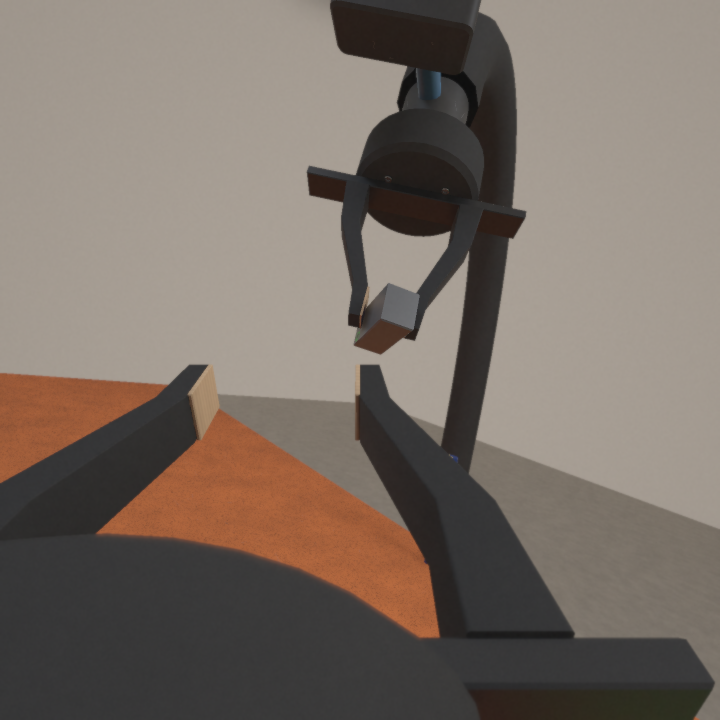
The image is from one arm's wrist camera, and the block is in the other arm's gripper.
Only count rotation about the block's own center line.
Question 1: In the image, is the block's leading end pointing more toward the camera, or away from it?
Toward
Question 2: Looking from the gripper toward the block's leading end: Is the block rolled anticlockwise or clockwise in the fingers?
Anticlockwise
